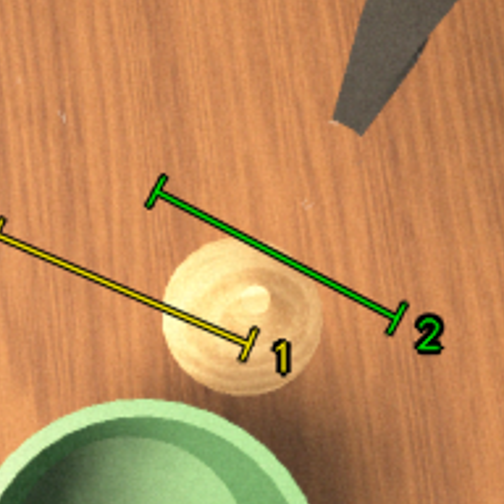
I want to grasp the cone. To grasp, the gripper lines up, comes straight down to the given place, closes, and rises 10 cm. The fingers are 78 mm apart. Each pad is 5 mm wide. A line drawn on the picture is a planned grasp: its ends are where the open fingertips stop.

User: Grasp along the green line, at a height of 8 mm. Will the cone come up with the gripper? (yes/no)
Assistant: no
